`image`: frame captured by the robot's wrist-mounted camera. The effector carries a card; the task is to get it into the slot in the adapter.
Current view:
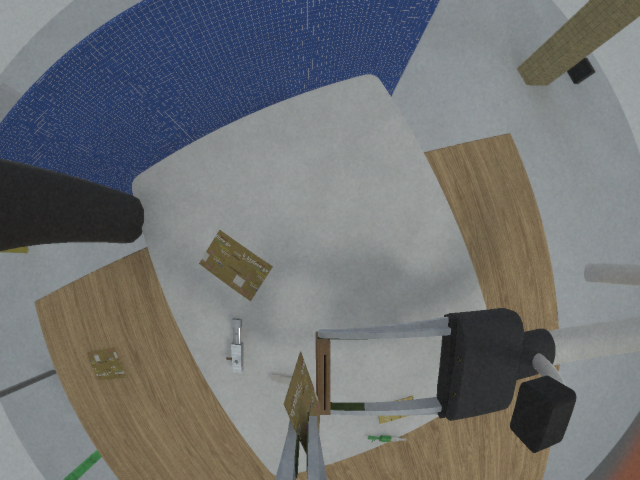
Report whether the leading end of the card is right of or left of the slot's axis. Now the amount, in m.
left, 0.0118 m
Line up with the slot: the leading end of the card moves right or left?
right
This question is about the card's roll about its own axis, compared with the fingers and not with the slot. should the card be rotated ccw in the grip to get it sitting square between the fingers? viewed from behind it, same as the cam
no
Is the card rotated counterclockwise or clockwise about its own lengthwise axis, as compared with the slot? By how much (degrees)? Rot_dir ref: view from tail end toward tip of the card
counterclockwise, 17 degrees
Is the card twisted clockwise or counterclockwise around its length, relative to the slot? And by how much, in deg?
counterclockwise, 17 degrees
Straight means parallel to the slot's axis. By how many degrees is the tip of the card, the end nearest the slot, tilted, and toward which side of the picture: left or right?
3° to the right
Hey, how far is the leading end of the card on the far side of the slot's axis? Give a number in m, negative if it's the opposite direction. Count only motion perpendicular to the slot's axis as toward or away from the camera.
-0.0052
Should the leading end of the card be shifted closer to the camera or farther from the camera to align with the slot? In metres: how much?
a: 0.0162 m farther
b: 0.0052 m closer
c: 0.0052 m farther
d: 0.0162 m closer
c
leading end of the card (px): (310, 379)
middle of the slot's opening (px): (324, 384)
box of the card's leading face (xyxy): [300, 352, 320, 404]
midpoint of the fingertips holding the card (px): (304, 420)
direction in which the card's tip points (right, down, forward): [0.03, 0.09, 1.00]
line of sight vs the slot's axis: 27 degrees
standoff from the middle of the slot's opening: 0.0007 m
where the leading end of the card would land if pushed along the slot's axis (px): (310, 379)
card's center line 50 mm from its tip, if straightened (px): (309, 410)
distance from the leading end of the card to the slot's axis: 0.0129 m
